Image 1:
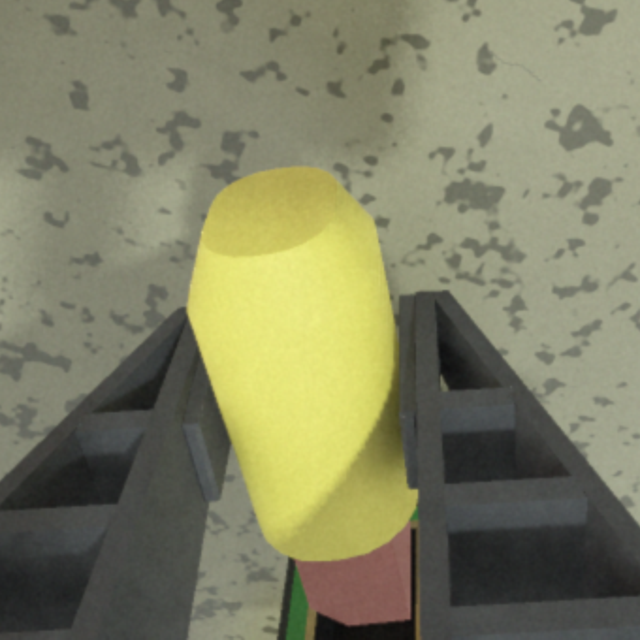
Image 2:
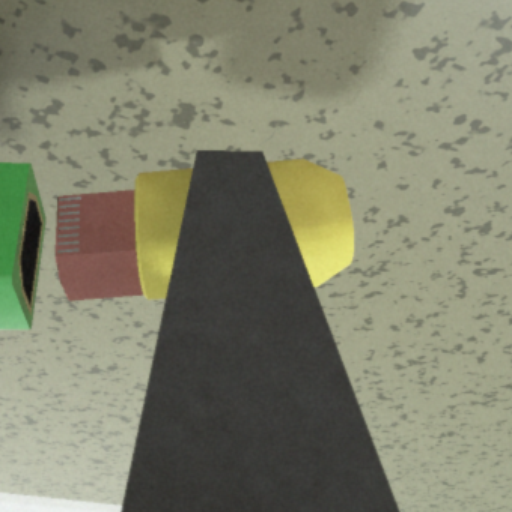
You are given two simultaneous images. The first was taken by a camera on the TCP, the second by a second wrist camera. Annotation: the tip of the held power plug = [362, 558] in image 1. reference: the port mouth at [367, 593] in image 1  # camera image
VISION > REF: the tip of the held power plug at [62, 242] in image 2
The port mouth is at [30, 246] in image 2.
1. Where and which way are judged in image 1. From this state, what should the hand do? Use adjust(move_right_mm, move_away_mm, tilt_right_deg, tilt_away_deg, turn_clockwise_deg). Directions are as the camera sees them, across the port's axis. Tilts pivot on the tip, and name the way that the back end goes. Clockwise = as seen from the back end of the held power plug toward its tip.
adjust(-0.1, -0.9, 4, -4, 1)
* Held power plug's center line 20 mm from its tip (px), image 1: [330, 434]
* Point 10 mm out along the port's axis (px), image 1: [358, 541]
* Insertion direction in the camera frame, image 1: [0.07, 0.84, 0.54]
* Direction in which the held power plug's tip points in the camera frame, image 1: [0.14, 0.86, 0.49]
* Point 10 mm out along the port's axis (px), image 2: [88, 247]
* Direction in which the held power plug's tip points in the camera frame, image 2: [-1.00, 0.08, 0.04]
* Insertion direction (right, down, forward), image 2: [-1.00, -0.01, 0.01]
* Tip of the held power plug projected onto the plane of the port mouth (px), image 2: [31, 242]
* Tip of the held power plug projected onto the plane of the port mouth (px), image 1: [367, 586]
